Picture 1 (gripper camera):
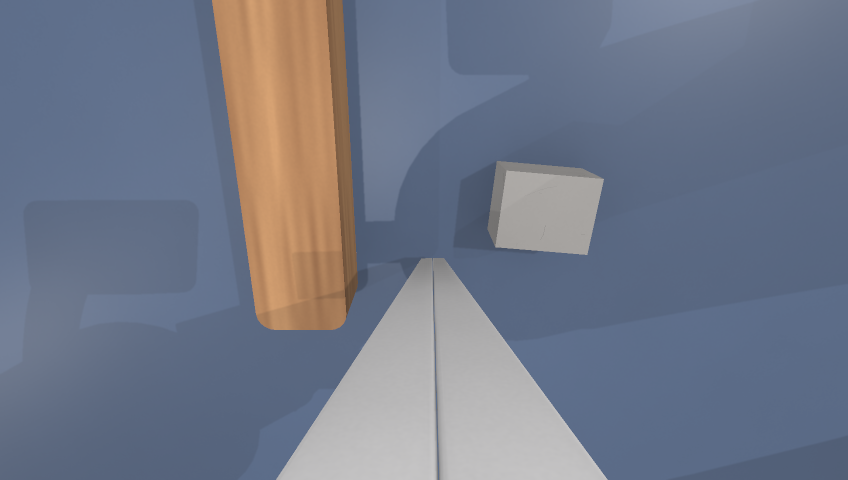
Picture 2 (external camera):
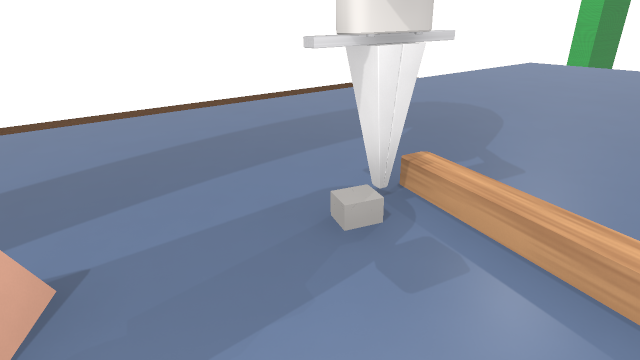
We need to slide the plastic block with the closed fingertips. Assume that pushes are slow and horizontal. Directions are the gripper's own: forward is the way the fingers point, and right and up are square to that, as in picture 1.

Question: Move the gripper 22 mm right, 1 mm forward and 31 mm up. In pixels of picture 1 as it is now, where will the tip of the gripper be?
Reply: [508, 164]

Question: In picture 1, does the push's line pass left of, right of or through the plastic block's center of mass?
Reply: Left of it

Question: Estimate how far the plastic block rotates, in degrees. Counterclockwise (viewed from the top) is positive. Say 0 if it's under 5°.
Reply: -18

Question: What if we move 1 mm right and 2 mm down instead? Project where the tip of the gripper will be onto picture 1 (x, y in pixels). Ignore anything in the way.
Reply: [437, 277]

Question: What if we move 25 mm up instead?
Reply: [430, 190]

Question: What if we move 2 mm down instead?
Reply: [433, 276]
